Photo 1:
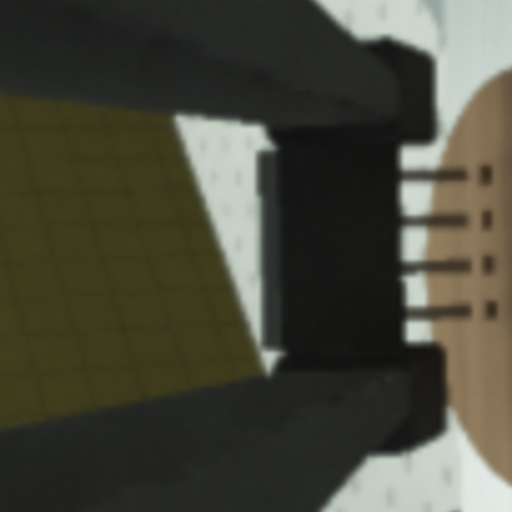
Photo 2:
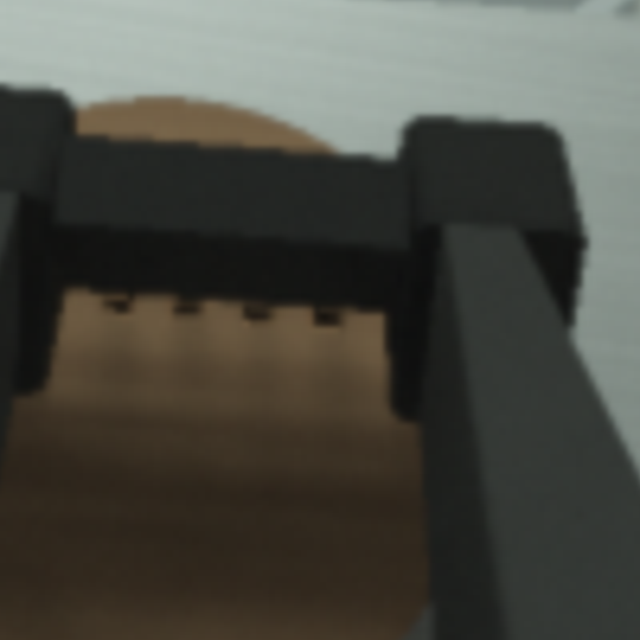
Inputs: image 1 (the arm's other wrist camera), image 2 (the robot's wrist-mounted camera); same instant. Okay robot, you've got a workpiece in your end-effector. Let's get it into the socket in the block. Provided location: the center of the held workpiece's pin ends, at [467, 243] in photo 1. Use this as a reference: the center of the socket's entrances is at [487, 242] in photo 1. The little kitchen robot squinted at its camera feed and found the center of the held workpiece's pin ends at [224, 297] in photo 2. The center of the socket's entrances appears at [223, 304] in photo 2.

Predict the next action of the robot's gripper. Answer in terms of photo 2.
It's lined up and straight, so push it straight in.
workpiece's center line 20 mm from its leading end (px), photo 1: [301, 248]
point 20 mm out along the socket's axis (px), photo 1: [325, 248]
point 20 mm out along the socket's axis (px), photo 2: [229, 220]
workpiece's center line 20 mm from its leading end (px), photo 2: [232, 210]
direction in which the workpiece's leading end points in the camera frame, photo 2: [-0.03, 0.33, 0.94]
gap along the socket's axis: 3 mm
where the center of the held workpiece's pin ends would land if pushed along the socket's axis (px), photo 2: [223, 307]
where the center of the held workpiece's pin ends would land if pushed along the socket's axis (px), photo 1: [488, 242]
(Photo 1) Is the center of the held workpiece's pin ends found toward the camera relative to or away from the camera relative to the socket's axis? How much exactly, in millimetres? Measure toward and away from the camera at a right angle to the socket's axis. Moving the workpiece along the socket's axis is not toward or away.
0 mm
